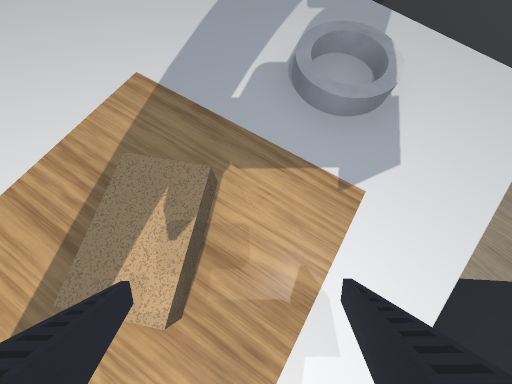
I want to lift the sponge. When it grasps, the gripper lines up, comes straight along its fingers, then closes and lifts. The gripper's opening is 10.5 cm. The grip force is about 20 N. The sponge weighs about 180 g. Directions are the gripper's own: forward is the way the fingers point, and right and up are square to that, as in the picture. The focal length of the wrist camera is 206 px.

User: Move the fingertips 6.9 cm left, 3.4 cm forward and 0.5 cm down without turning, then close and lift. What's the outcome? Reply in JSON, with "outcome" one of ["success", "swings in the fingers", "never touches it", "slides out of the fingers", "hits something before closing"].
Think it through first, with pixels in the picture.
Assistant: Open fingertips: (59, 261) and (217, 260)
Their height above the table: 2.6 cm
Way in: clear.
The fingers overlap it by 1.0 cm from their tips.
Width at the pads: 7.3 cm
Once gripped, the pads press on it about 10° from head-on.
Weight: about 180 g
Center of mass: (151, 231)
The pads can hold that.
Answer: {"outcome": "success"}
